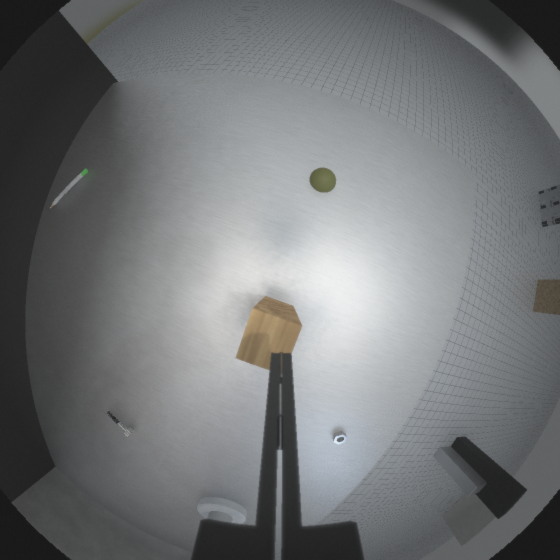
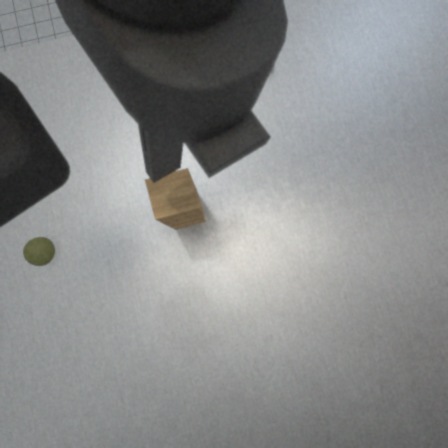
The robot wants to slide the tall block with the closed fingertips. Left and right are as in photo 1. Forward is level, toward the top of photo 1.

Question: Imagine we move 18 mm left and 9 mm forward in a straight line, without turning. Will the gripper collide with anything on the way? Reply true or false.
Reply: false
